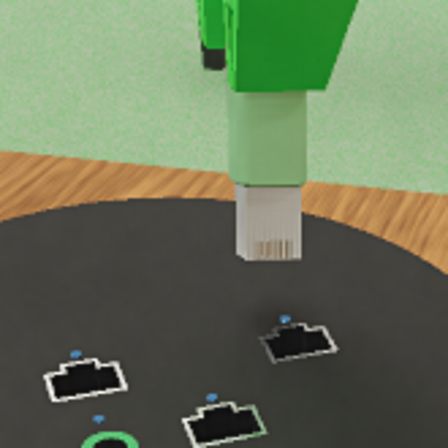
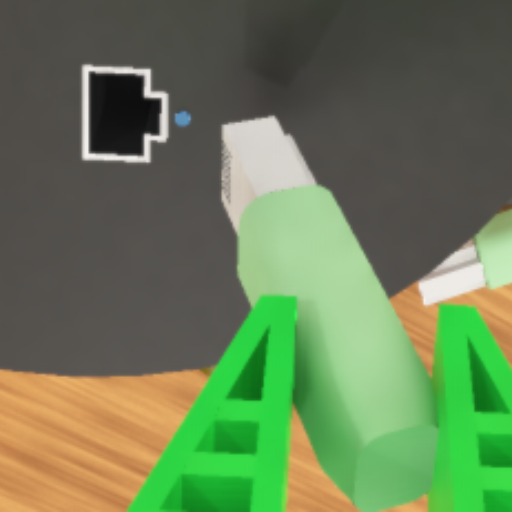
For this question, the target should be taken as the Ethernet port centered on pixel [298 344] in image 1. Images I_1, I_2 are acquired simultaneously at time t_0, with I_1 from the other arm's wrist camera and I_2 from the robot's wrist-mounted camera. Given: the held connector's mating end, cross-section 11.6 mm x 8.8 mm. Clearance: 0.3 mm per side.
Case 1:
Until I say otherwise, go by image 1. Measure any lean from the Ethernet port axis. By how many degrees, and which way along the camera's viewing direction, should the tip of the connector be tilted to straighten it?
21.6° away from the camera

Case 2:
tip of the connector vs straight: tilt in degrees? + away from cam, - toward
-21.6°

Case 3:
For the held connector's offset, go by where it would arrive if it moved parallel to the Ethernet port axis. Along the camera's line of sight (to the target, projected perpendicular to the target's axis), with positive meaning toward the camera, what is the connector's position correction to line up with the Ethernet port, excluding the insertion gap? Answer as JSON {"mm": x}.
{"mm": 17}

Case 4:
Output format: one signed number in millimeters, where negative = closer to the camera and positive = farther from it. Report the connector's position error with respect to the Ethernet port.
17

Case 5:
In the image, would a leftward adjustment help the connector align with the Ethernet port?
No
